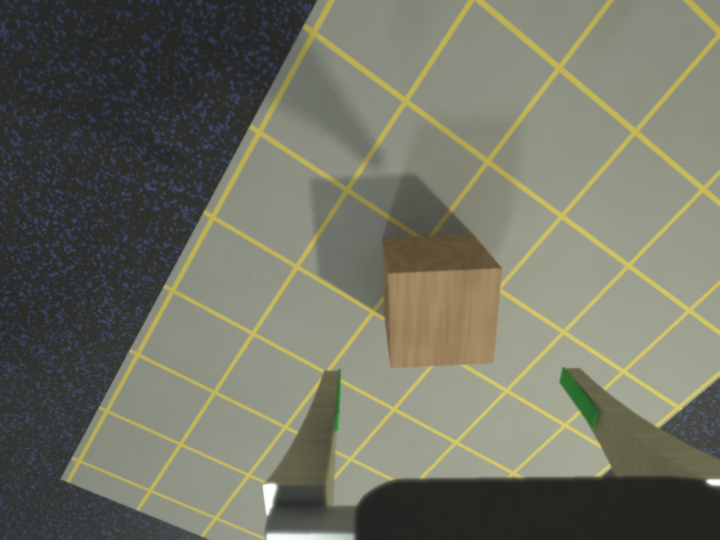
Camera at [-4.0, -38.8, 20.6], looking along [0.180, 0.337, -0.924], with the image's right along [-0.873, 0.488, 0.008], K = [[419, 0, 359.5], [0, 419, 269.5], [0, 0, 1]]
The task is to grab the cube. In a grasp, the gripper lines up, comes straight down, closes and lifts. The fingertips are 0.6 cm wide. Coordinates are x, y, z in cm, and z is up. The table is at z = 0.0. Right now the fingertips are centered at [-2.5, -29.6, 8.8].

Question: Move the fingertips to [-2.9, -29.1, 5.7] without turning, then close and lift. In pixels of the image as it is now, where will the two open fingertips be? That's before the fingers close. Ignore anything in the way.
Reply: [358, 332] and [540, 330]

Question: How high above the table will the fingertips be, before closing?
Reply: 5.7 cm

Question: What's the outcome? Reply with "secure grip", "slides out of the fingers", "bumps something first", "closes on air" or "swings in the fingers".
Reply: closes on air
